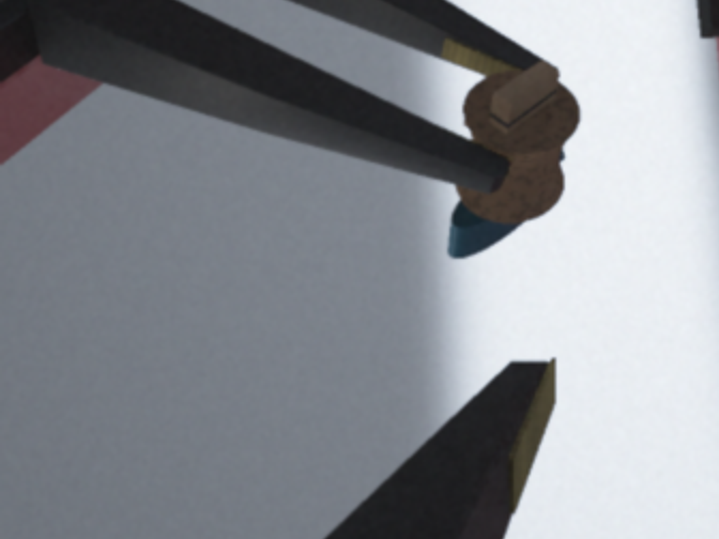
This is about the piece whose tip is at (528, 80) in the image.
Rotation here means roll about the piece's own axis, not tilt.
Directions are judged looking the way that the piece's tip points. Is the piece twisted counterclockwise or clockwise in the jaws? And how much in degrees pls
19° counterclockwise
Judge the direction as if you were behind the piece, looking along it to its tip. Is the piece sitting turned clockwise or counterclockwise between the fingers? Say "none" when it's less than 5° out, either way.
counterclockwise
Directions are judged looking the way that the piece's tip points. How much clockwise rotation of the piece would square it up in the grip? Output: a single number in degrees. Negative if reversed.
19
